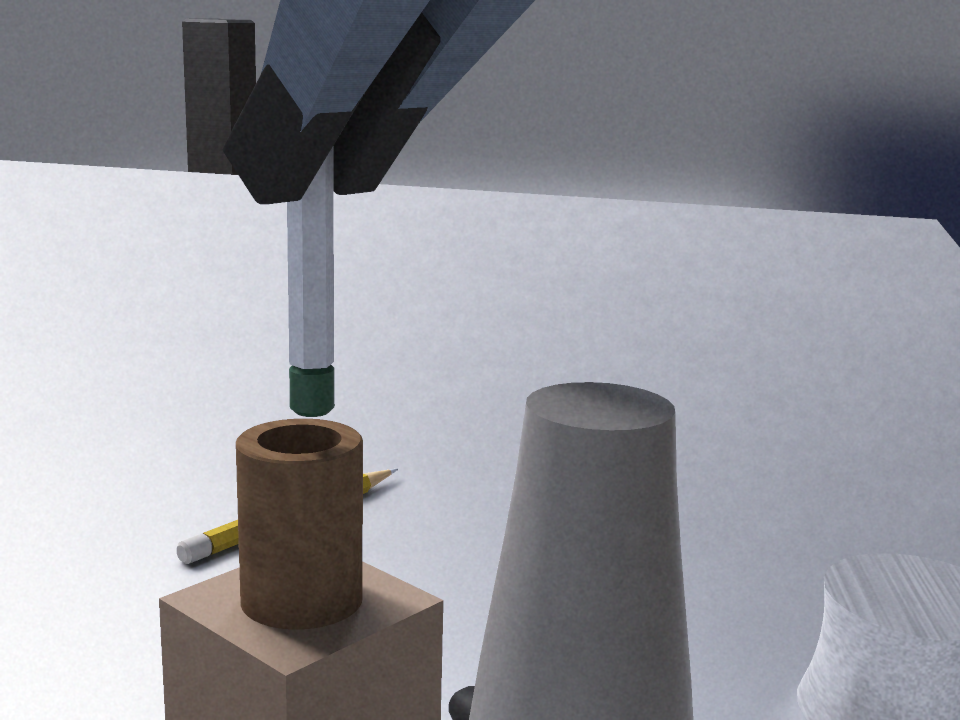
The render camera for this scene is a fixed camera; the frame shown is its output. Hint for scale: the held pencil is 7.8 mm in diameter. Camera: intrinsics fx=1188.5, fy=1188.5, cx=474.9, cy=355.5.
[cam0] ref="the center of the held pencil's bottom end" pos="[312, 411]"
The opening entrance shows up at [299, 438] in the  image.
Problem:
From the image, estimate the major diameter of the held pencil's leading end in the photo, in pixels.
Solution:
33
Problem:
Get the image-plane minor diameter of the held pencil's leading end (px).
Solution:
11
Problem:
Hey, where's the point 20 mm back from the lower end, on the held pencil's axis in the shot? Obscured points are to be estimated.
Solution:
[311, 300]
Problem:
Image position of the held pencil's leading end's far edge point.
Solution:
[312, 406]
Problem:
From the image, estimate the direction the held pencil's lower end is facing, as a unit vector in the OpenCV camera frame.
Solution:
[-0.03, 0.96, 0.27]
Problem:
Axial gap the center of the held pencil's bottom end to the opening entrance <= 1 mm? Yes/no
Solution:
No
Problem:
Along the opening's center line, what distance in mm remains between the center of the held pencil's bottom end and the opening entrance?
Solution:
6.1 mm
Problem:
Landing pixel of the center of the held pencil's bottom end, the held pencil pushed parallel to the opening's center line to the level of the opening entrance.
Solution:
[312, 444]
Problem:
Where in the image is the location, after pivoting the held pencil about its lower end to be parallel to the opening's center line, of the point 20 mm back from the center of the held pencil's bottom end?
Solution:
[311, 300]
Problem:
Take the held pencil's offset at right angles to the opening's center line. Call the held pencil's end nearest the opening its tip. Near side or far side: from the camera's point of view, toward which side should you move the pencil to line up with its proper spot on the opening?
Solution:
Far side
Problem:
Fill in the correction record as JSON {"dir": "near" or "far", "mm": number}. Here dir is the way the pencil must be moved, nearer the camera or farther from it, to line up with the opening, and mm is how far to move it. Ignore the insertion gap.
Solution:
{"dir": "far", "mm": 2.9}
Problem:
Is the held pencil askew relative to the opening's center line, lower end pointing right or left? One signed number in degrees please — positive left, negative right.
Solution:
+0.1
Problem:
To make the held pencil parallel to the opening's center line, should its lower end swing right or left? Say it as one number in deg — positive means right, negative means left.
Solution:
+0.1
